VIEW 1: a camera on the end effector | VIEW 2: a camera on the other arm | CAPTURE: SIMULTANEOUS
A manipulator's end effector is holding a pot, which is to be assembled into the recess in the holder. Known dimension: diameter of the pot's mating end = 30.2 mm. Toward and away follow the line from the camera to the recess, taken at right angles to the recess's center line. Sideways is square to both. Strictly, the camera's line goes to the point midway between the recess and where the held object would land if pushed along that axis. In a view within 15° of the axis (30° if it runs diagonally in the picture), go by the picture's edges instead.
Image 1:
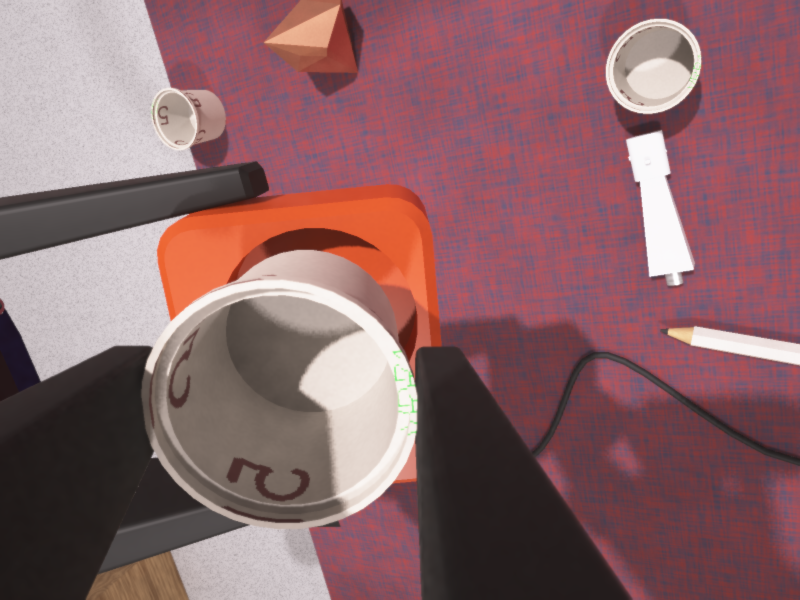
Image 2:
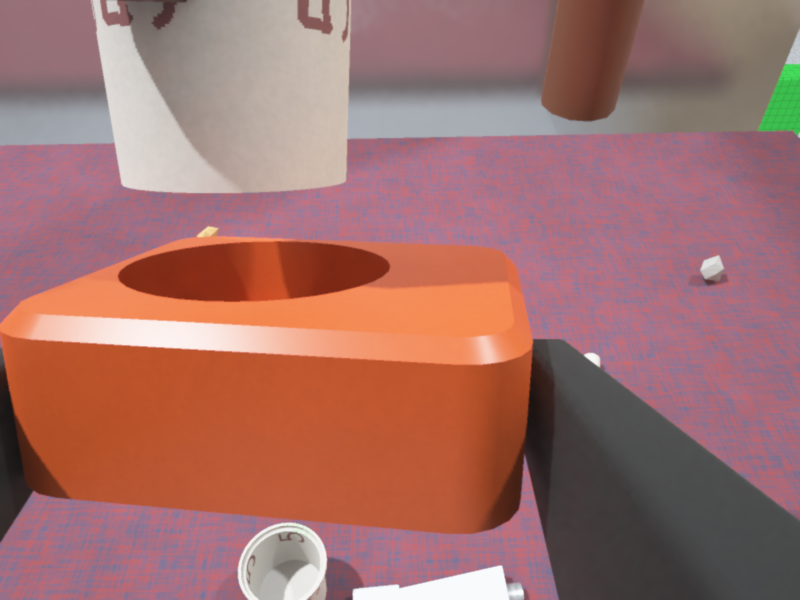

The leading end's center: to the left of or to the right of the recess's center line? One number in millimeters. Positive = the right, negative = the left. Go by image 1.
-1.0
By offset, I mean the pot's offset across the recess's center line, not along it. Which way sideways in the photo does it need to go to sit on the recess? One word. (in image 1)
right
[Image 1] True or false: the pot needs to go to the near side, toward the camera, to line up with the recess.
False
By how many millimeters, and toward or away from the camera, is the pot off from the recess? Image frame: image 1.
2.4 mm toward the camera.
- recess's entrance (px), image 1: [318, 325]
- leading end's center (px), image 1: [309, 335]
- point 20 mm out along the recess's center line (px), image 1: [304, 368]
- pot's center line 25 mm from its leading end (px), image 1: [284, 401]
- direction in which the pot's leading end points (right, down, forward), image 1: [0.00, -0.30, 0.95]
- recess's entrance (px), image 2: [259, 265]
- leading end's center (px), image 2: [238, 180]
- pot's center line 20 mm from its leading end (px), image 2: [228, 26]
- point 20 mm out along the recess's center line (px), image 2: [252, 122]
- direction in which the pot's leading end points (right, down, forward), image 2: [-0.01, 0.96, 0.28]
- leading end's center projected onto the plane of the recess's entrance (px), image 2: [243, 264]
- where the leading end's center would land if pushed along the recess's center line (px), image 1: [317, 312]
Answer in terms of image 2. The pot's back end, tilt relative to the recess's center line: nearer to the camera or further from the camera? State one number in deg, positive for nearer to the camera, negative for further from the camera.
0
